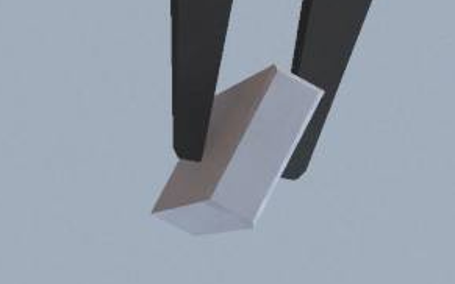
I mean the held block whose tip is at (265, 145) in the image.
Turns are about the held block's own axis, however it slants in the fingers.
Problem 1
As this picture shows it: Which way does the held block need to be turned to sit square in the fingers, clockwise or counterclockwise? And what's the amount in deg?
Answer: Counterclockwise, 17.1°
